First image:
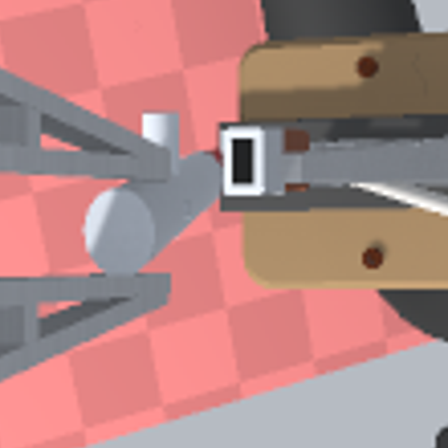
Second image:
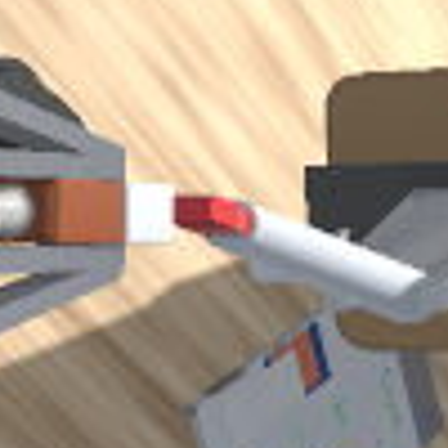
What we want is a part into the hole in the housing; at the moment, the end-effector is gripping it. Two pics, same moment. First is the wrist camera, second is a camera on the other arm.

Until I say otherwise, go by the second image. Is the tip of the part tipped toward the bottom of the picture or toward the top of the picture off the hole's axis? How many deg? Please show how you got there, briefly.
Tip at [187, 207]
50 mm back along its center line: [379, 284]
If it were straight, that would be at [350, 213]
The difference has a component of 69.8 px toward the bottom of the picture
At about 7.37 px/mm, that's 69.8 / 7.37 = 9.5 mm
Its rear end leans asin(9.5 / 50) = 11° that way, so its tip points toward the top of the picture
So: Up, 11°
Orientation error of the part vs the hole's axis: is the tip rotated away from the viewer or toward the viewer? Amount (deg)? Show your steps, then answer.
Tip at [187, 207]
50 mm back along its center line: [379, 284]
If it were straight, that would be at [350, 213]
The difference has a component of 34.9 px toward the viewer
At about 6.91 px/mm, that's 34.9 / 6.91 = 5.1 mm
Its rear end leans asin(5.1 / 50) = 6° that way, so its tip points away from the viewer
So: Away, 6°
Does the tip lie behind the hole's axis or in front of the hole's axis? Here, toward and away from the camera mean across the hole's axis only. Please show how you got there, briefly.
The second image: tip at [187, 207], hole at [131, 214]
The first image: tip at [212, 171], hole at [243, 161]
Let g be the gap along the axis, d the offset away from the second image's camera, and s the offset downward in the second image
s ≈ -1.0 mm
In the second image it looks 6.1 mm out along the axis: 0.47 g - 0.88 d = 6.1
In the first image it looks 1.3 mm across the axis (down is positive): -1.0 d - 0.03 s = 1.3
Solving: g = 10.6 mm, d = -1.3 mm
So: In front
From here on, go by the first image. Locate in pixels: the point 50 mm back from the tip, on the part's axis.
[139, 220]
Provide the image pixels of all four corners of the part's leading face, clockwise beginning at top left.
[201, 149], [221, 149], [223, 194], [203, 194]
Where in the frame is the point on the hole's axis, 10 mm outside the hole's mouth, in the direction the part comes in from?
[219, 162]
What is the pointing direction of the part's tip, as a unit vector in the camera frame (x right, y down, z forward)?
[0.10, -0.13, 0.99]
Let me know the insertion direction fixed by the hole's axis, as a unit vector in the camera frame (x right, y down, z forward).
[0.29, -0.04, 0.96]
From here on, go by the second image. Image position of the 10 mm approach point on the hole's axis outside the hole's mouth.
[174, 215]
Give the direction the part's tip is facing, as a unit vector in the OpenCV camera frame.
[-0.48, -0.20, -0.85]
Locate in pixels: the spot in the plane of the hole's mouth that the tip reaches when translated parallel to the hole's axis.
[142, 205]
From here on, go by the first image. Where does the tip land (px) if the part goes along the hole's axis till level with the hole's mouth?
[237, 170]
